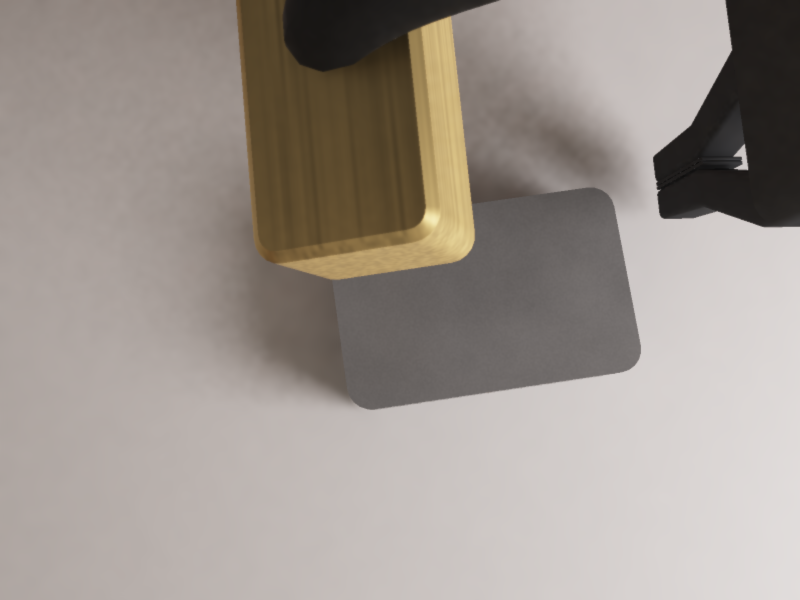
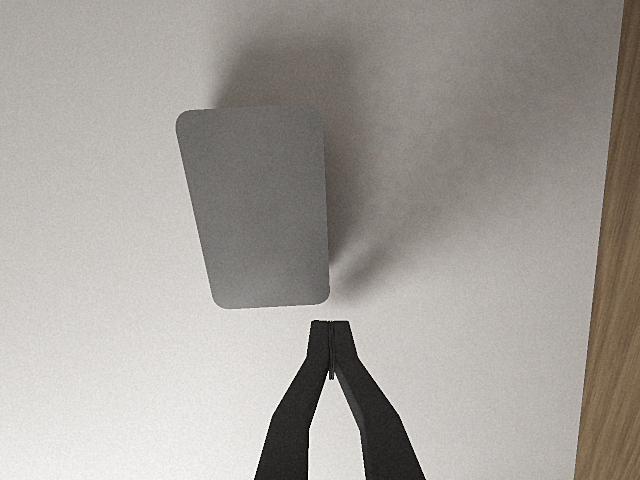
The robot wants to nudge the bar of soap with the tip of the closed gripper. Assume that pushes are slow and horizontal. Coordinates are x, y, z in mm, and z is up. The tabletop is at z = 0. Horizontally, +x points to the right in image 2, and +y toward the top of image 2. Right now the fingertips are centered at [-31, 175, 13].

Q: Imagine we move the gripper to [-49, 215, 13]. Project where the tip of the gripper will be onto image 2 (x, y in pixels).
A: [295, 263]

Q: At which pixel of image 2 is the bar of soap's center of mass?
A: [267, 213]

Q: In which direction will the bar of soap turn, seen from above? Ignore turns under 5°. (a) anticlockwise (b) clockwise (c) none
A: c

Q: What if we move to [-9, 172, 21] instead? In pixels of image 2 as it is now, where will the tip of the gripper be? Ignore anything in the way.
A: [371, 342]
